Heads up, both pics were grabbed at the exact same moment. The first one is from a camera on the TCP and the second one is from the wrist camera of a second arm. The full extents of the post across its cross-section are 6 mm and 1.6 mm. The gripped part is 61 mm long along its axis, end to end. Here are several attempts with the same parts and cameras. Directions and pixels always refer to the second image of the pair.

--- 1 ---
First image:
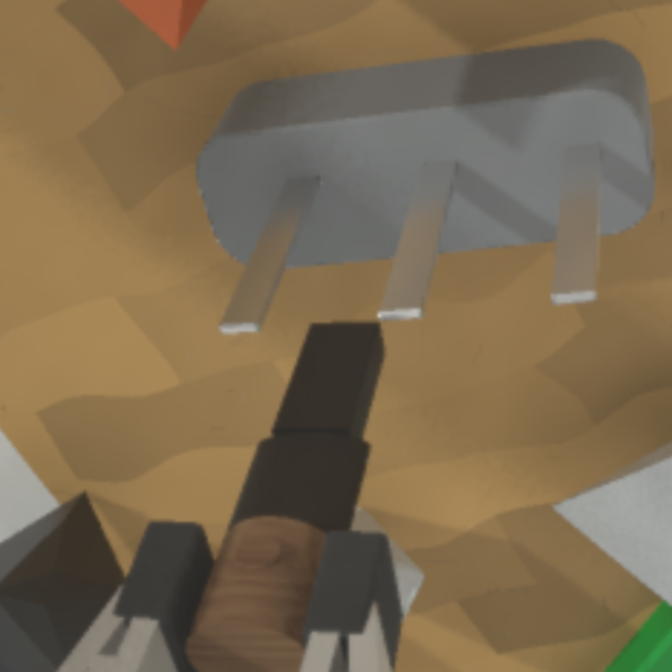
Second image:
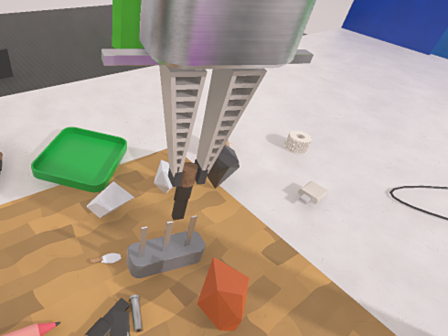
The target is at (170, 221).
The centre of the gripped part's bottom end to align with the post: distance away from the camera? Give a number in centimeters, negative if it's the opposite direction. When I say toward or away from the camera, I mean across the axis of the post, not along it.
-0.59

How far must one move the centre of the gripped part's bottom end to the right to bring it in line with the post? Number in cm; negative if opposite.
-0.57

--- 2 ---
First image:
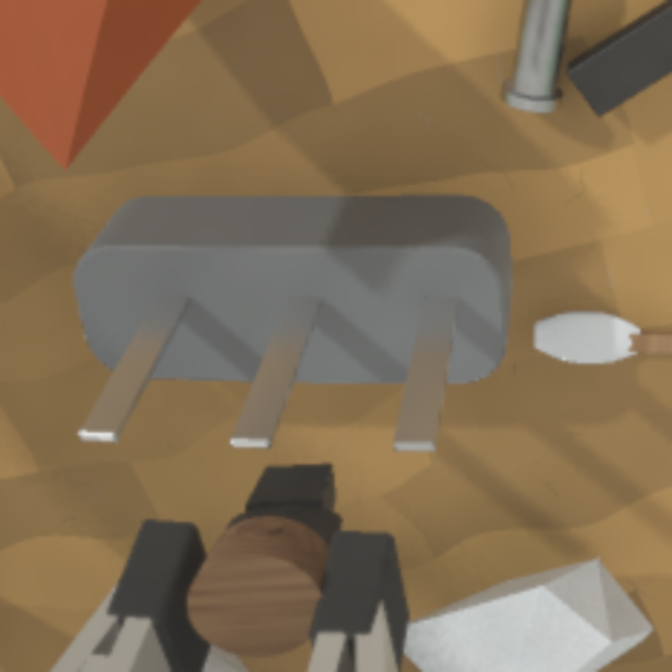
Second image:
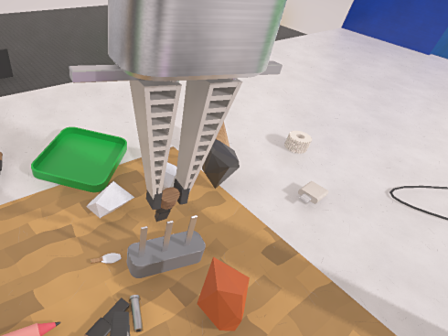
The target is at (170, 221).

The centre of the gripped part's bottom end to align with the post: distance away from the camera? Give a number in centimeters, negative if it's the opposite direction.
-0.11

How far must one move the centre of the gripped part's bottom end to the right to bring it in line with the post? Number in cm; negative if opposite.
0.89
